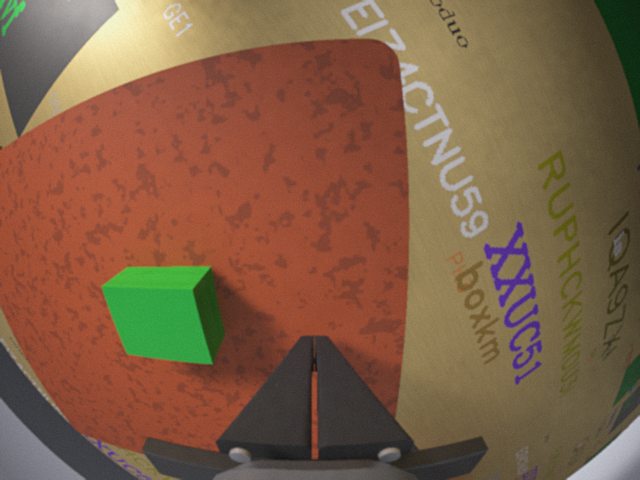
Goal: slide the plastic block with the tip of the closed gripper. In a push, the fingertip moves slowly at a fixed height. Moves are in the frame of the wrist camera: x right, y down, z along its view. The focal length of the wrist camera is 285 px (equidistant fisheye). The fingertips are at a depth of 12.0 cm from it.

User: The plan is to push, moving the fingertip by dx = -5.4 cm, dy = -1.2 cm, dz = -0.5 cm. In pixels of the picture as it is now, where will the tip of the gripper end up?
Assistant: [194, 312]

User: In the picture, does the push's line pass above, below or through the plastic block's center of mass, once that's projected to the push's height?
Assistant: Through it

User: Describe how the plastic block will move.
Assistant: It slides along with almost no turn.
